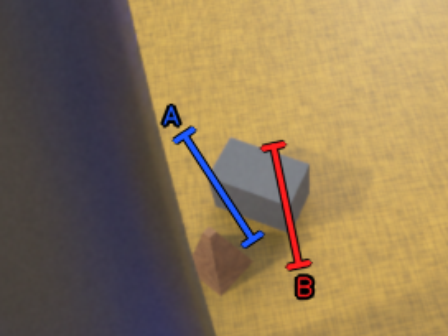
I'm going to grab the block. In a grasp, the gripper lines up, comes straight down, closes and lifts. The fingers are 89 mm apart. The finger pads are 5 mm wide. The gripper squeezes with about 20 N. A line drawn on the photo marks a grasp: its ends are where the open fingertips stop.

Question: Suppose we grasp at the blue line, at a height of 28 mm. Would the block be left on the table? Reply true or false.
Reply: true
